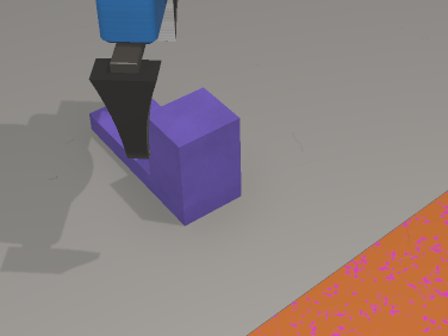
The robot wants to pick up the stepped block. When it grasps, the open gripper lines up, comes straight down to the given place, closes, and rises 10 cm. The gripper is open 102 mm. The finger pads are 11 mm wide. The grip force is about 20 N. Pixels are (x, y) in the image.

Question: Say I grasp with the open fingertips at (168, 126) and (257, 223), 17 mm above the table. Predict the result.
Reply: It's held firmly, and lifts cleanly.
